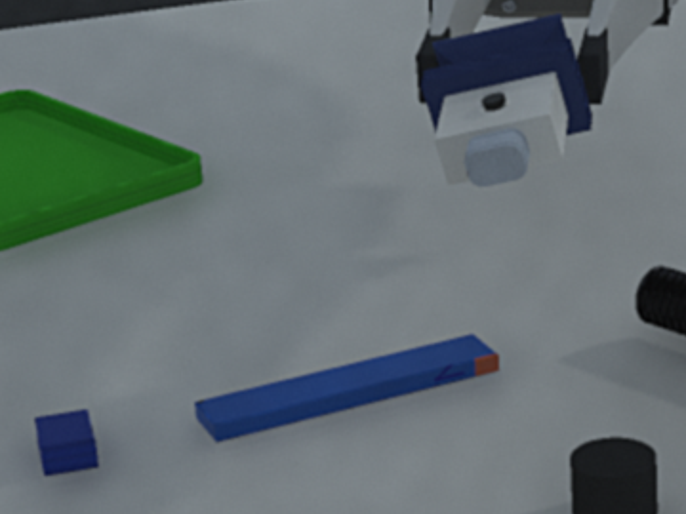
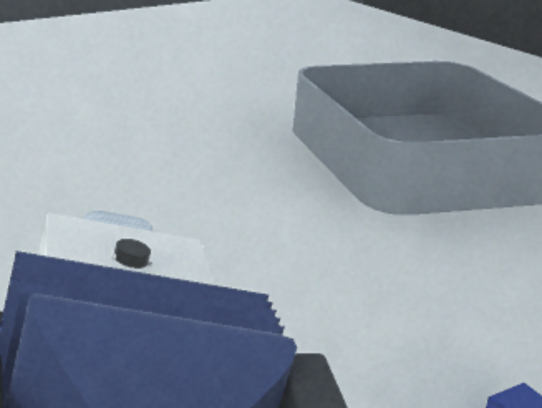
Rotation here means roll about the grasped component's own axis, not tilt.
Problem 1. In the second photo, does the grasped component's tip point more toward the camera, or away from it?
away

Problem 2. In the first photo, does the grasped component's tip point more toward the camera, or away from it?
toward

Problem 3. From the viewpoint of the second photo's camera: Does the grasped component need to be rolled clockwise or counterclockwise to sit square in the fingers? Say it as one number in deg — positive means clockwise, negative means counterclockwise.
-12
